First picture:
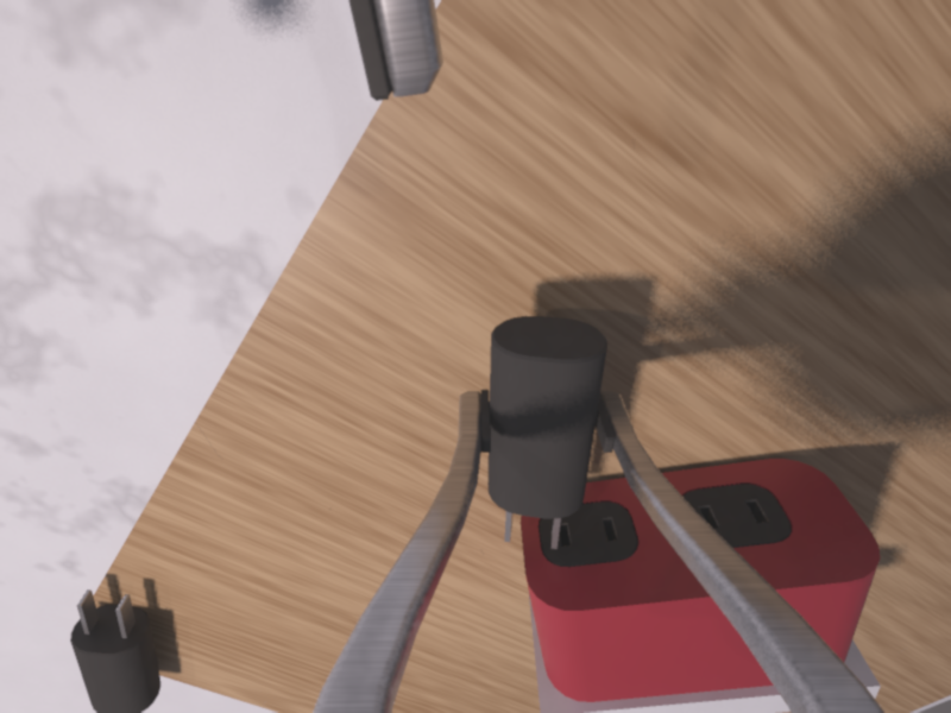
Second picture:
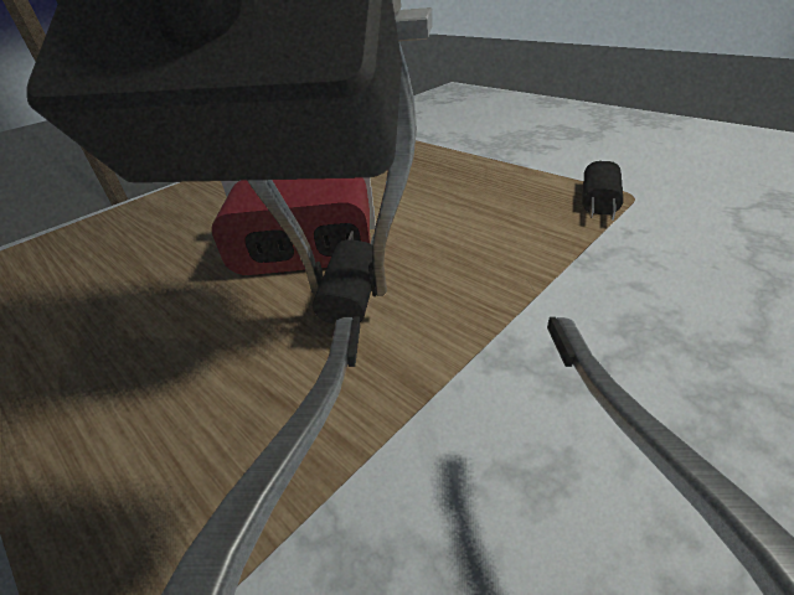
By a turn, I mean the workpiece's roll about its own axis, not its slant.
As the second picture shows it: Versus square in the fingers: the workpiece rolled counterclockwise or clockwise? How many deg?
10 degrees clockwise
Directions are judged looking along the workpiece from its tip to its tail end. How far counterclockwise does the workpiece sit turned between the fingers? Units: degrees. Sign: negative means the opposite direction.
10
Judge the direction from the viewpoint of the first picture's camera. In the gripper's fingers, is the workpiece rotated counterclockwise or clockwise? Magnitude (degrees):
10 degrees clockwise
